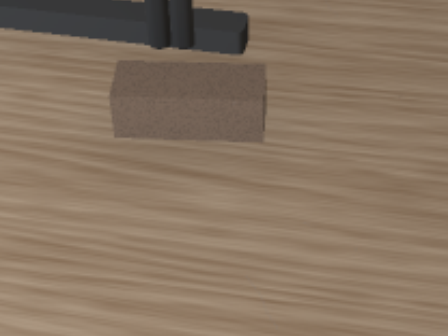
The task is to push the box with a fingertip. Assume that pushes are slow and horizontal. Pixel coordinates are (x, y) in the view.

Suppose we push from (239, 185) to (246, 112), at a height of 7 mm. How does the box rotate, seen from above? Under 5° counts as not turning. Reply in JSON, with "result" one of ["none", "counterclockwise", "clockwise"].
{"result": "counterclockwise"}
